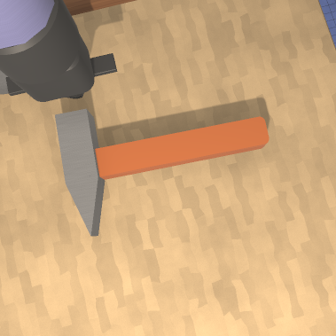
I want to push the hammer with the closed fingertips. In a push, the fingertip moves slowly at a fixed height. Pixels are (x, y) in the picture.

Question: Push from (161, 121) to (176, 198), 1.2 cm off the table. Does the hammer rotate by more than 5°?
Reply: Yes
